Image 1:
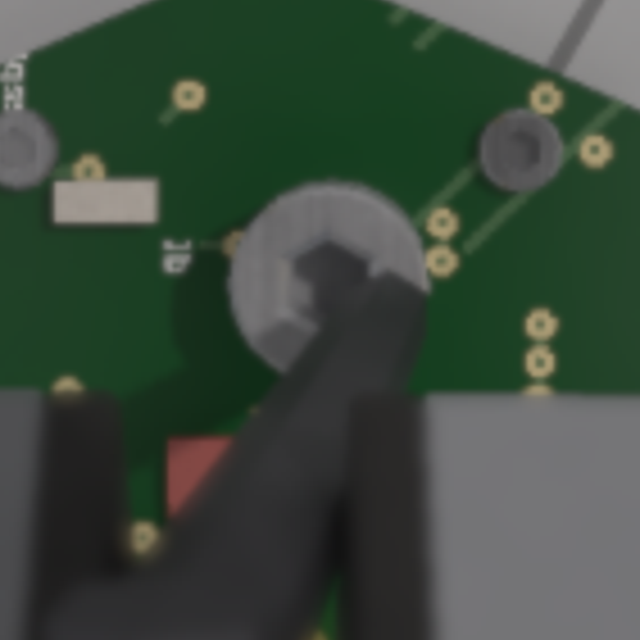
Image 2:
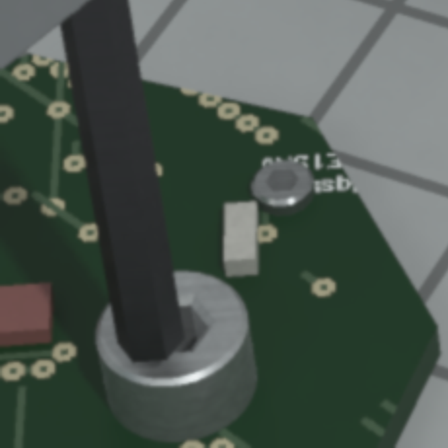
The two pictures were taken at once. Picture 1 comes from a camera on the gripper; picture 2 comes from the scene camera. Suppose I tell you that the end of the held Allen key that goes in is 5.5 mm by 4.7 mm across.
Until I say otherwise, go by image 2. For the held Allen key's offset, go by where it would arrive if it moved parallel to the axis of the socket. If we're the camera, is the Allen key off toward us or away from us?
toward us
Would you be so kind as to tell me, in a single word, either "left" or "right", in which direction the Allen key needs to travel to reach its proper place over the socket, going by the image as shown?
right
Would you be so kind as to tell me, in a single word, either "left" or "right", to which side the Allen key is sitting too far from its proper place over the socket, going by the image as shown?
left
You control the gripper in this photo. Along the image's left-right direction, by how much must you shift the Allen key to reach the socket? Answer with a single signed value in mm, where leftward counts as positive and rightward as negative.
-1.8 mm
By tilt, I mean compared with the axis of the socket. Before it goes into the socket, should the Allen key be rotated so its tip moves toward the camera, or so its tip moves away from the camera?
It should be rotated so its tip moves away from the camera.
